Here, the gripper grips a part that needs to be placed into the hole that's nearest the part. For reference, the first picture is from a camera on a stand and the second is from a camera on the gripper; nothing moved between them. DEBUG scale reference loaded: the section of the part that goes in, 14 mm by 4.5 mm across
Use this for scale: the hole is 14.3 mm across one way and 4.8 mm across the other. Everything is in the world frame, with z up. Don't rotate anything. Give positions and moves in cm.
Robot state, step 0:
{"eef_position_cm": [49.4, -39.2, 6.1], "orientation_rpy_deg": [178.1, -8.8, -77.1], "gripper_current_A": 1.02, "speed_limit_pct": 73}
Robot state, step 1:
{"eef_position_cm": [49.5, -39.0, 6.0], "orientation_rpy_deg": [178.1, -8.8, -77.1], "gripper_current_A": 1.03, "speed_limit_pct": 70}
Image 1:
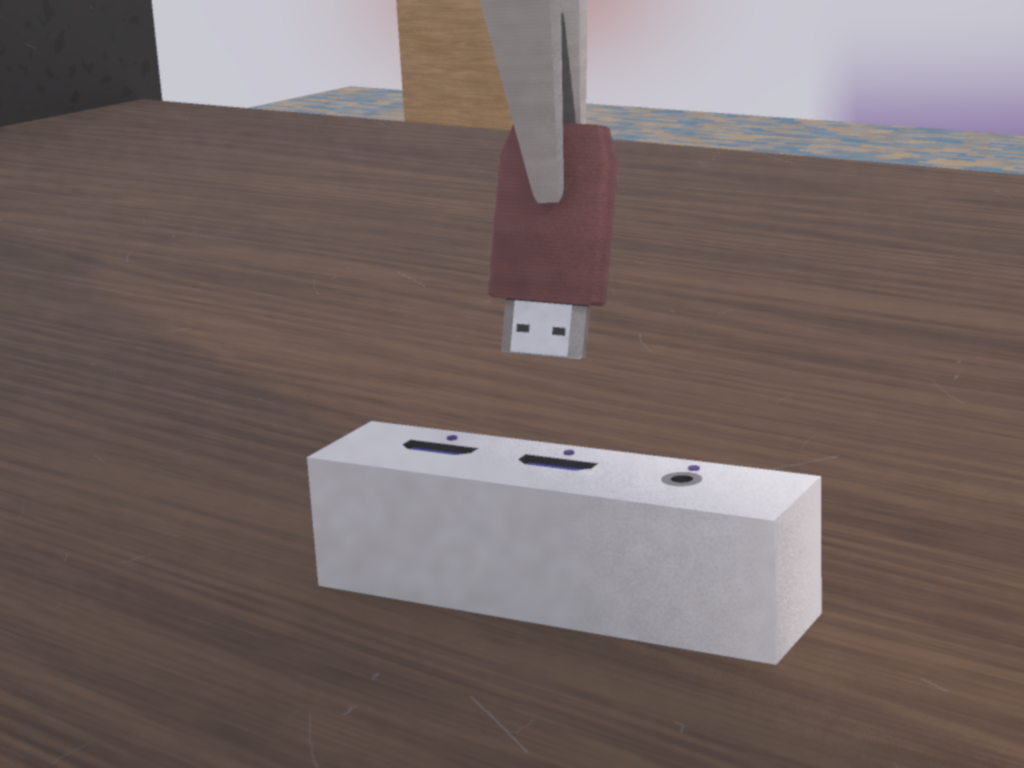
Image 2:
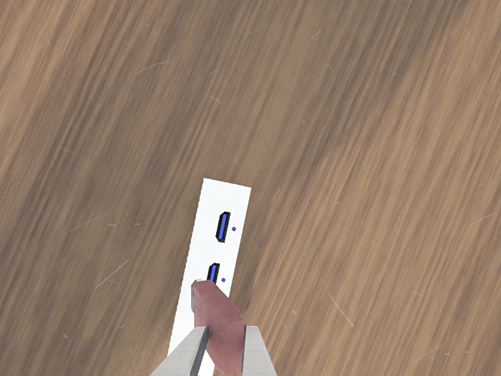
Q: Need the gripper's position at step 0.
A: [49.4, -39.2, 6.1]
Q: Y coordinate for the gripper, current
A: -39.0
